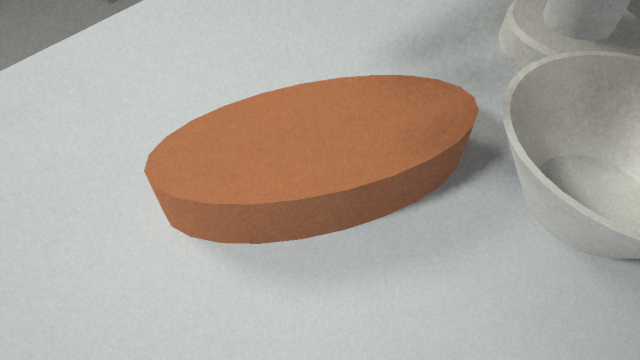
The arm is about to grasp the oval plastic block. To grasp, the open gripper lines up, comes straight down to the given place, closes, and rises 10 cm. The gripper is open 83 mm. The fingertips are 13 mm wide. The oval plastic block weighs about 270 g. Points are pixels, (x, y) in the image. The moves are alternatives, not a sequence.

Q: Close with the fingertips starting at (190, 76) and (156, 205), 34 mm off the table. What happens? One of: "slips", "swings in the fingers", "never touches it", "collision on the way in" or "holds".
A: never touches it

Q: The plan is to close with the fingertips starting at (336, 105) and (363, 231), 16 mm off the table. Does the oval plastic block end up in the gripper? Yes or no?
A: No

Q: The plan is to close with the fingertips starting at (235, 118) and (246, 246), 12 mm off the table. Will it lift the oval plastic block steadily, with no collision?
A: Yes
